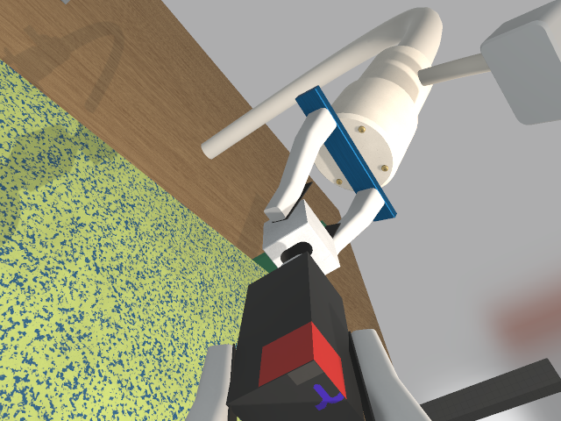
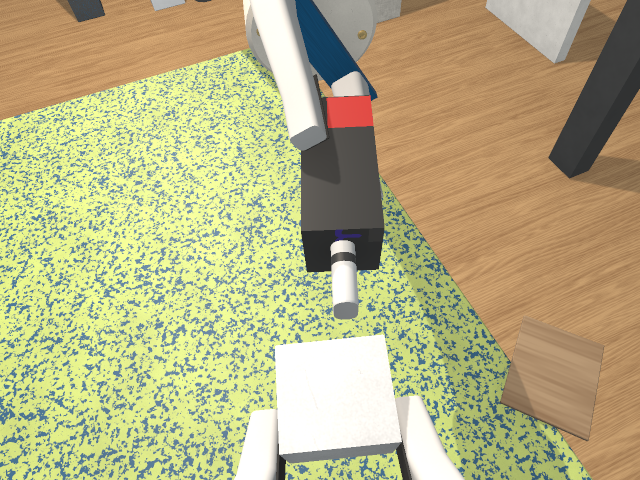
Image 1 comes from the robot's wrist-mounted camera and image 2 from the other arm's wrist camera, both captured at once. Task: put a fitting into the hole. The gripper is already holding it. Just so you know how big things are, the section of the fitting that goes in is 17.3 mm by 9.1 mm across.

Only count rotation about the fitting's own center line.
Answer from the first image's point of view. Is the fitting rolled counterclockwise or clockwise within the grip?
counterclockwise
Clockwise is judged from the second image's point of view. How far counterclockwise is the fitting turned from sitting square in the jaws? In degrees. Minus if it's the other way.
-29
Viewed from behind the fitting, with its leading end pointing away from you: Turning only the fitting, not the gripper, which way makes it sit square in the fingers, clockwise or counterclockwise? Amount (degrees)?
clockwise, 29°
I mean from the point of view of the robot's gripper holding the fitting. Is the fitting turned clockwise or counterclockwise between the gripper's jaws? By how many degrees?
counterclockwise, 29°
